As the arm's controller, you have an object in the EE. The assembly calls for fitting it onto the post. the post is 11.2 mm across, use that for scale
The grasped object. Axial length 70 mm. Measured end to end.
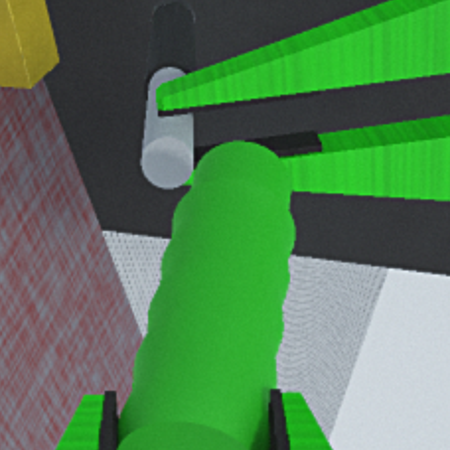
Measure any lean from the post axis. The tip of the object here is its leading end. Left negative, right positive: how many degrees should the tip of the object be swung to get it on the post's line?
-9°
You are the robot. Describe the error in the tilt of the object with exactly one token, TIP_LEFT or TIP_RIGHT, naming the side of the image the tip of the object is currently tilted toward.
TIP_RIGHT
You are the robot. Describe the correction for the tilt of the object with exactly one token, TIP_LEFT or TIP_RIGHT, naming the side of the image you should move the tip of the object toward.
TIP_LEFT
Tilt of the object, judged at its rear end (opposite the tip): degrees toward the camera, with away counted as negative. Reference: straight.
-11°
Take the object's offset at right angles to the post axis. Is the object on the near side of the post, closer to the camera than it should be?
Yes
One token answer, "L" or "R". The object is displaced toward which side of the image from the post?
R
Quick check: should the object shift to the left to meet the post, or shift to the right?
It should shift to the left.
